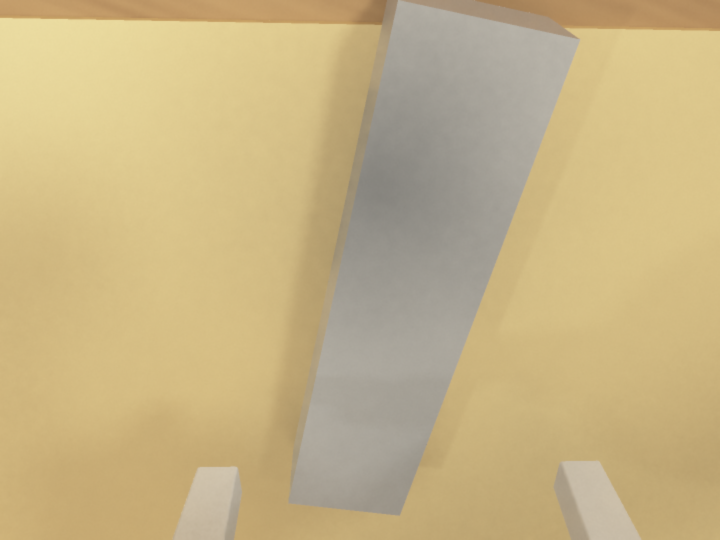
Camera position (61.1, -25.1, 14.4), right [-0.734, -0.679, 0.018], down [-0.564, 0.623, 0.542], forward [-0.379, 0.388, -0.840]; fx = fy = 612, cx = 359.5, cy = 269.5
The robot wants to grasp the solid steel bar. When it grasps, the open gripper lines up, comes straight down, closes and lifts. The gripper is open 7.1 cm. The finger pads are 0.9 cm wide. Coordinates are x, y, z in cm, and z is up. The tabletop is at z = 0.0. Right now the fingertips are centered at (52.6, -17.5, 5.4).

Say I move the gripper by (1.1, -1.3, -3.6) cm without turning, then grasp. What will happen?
It's held firmly, and lifts cleanly.

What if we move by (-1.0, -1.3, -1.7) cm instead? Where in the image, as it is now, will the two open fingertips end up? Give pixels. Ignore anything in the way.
(313, 415) and (602, 411)

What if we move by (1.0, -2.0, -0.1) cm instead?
(261, 407) and (604, 401)

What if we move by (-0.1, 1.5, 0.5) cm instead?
(200, 536) and (513, 530)

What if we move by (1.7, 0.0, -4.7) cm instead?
(214, 311) and (469, 308)

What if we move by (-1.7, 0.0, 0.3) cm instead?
(298, 523) and (605, 518)

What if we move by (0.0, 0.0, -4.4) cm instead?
(262, 351) and (512, 348)
